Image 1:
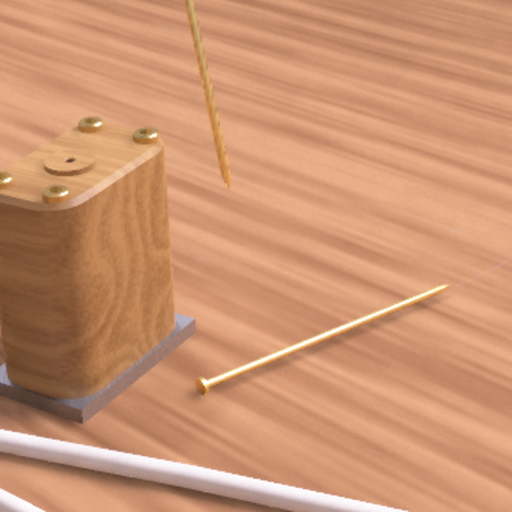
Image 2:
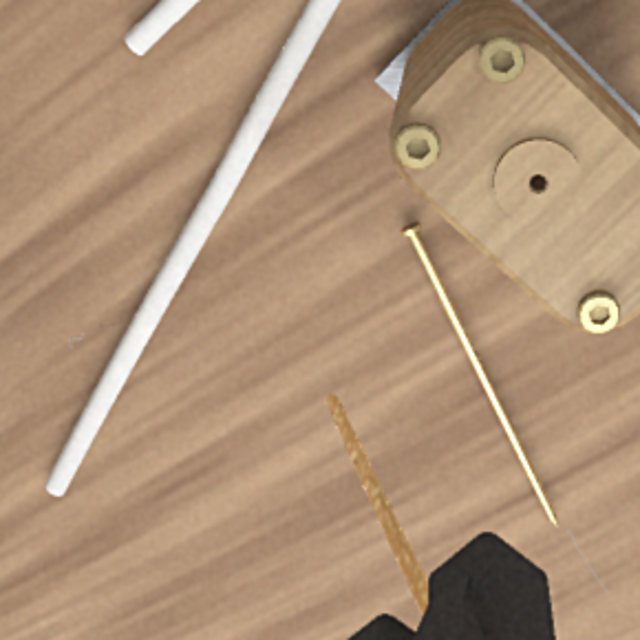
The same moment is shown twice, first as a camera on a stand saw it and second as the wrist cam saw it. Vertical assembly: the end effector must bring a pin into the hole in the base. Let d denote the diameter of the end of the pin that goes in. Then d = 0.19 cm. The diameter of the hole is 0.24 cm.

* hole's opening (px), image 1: (69, 159)
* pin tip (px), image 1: (229, 188)
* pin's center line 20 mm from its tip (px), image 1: (209, 97)
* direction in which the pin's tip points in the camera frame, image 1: [0.24, 0.94, 0.22]
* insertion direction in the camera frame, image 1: [0.12, 0.87, 0.48]
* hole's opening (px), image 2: (538, 183)
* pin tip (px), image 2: (329, 393)
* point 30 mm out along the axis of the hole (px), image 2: (562, 260)
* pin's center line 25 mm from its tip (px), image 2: (361, 463)
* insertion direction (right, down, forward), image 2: [0.02, -0.34, 0.94]
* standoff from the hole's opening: 1 mm
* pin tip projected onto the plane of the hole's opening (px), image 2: (330, 388)
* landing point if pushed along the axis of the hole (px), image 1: (229, 194)
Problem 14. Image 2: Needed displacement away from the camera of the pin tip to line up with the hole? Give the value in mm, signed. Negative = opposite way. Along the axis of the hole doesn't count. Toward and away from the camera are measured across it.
-32
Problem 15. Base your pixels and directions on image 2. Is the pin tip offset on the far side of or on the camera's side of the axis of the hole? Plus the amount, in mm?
32 mm to the far side
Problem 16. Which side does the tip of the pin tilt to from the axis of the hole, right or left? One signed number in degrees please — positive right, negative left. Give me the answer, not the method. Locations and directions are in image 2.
-15
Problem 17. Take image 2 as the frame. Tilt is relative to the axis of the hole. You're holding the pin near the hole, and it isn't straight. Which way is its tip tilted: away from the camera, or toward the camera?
away
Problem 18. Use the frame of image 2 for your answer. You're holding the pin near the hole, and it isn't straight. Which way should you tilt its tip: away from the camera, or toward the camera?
toward
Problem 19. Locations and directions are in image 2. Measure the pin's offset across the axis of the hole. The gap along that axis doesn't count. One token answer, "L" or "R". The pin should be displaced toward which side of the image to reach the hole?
R
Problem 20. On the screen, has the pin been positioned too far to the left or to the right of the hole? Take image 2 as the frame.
It has been positioned too far to the left.
